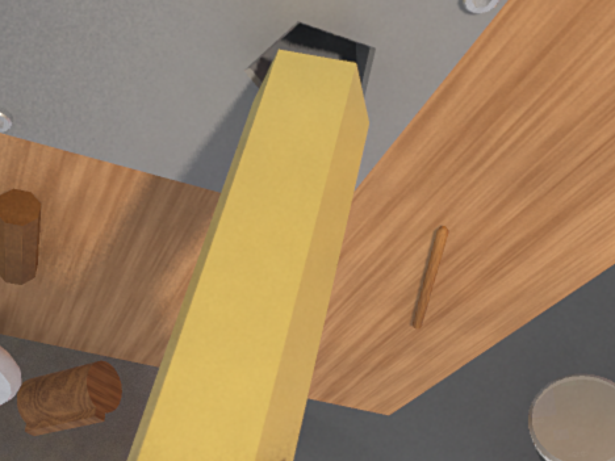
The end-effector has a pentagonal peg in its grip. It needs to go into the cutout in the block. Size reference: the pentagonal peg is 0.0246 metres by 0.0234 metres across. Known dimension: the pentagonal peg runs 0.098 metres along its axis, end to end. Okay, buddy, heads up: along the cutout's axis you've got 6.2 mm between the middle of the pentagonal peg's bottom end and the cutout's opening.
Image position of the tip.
(312, 97)
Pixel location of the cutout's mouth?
(312, 75)
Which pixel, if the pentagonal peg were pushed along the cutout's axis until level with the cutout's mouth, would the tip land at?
(312, 75)
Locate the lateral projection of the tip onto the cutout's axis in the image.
(312, 97)
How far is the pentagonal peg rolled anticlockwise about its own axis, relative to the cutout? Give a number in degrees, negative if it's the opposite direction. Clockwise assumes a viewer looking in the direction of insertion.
20
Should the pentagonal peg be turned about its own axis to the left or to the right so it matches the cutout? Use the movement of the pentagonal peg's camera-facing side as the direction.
Right
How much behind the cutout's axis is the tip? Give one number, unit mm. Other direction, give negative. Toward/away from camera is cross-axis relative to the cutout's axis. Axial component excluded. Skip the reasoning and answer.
0
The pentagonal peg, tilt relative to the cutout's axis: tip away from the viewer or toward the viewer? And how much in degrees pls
4° away
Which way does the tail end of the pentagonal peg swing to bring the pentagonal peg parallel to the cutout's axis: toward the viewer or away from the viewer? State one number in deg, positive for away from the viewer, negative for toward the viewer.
4
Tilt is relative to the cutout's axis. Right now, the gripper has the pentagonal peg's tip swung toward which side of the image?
Right
